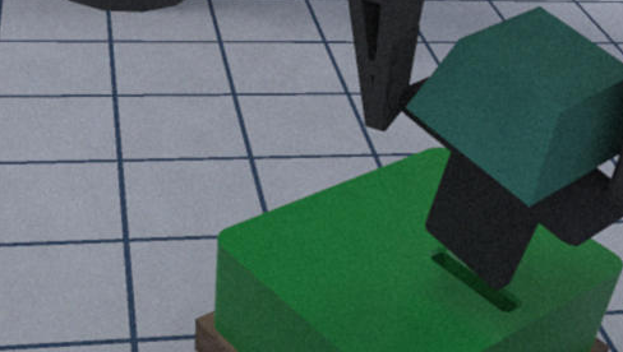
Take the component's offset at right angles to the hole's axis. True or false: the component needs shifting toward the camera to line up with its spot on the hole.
False
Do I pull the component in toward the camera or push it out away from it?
Push it out away from the camera, 5.7 mm.
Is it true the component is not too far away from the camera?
Yes
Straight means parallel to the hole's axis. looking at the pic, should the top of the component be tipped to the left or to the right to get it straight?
left
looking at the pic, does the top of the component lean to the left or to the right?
right
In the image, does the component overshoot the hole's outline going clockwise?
No.
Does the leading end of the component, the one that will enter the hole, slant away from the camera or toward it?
away
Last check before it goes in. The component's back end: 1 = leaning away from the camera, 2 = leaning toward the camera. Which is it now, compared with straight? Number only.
2
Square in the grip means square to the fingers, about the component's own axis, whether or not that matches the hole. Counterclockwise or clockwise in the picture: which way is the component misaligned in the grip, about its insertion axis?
clockwise
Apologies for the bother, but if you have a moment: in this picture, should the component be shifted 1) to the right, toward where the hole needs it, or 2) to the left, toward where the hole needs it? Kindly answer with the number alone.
1
